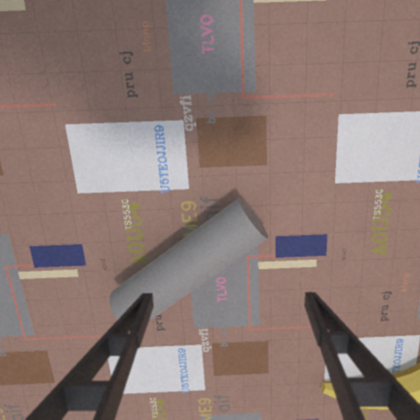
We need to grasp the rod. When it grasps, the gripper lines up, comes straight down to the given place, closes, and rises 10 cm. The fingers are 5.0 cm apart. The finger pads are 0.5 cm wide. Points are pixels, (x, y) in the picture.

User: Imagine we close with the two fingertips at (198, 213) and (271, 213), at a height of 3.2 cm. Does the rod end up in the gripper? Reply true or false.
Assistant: false
